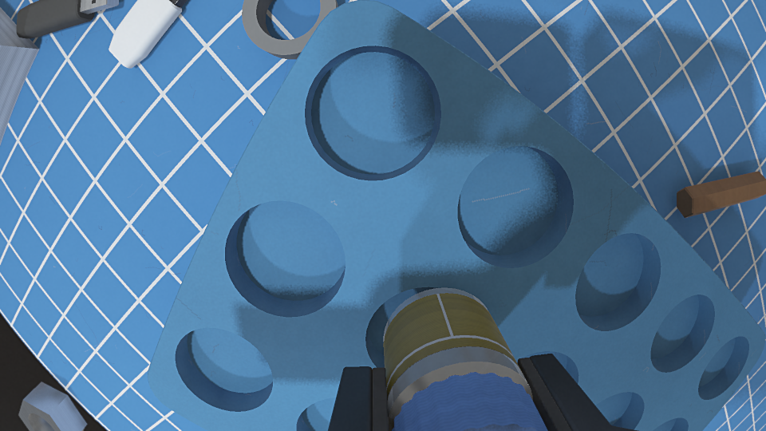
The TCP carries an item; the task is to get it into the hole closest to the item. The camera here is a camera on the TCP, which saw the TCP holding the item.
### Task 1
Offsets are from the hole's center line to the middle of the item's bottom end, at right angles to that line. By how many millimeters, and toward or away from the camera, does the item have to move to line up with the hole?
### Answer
2.5 mm away from the camera.

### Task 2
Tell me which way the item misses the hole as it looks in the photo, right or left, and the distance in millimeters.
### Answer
Right, 3.7 millimeters
